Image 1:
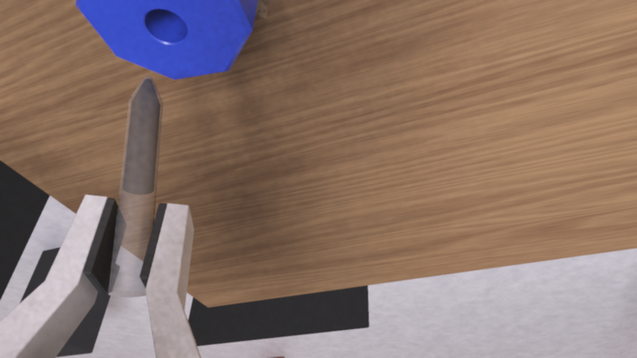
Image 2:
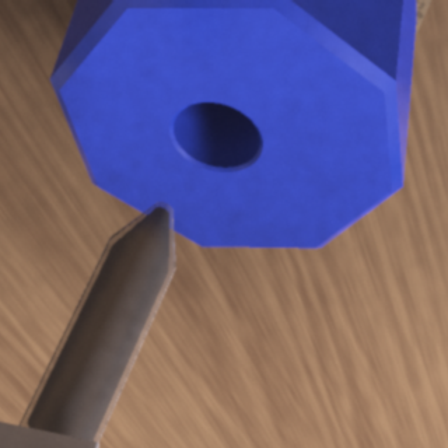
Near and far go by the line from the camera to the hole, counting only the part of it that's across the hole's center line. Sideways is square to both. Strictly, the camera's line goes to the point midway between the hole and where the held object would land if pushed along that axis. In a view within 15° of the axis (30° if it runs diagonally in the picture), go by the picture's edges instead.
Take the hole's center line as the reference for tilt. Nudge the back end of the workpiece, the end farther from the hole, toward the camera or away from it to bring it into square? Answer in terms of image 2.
Toward the camera

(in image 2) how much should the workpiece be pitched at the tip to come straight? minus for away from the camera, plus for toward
-7°

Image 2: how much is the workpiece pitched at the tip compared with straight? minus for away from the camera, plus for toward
+7°

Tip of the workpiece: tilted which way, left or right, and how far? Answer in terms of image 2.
9° to the right

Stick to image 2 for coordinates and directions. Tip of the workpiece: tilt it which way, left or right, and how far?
9° to the left

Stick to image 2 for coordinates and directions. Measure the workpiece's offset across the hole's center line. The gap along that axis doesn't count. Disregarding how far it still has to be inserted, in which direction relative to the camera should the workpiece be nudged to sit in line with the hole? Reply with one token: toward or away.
away

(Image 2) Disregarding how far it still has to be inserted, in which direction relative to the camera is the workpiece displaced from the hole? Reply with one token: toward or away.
toward

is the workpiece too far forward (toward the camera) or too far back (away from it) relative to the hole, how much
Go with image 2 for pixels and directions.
too far forward, 2.1 mm

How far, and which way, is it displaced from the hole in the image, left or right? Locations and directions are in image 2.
5.0 mm left

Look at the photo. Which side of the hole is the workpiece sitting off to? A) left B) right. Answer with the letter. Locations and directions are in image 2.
A

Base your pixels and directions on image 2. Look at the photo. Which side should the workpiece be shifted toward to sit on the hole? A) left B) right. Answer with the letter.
B
